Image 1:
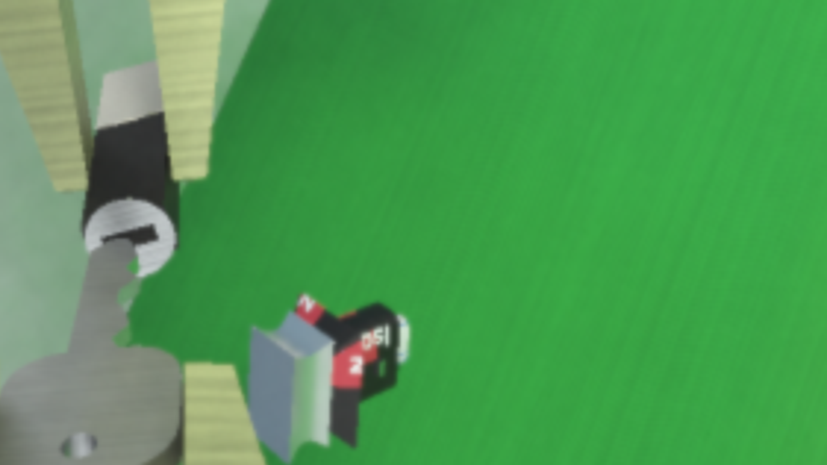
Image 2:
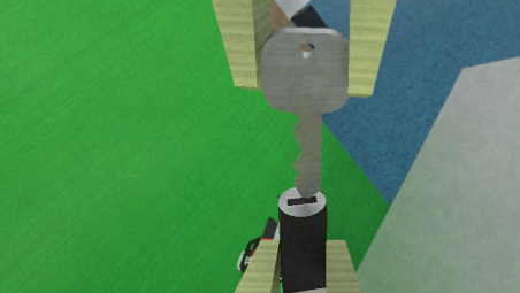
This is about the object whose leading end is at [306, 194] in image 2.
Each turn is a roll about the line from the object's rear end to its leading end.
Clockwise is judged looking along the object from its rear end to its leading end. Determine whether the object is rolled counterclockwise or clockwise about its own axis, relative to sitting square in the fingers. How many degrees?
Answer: counterclockwise, 9°
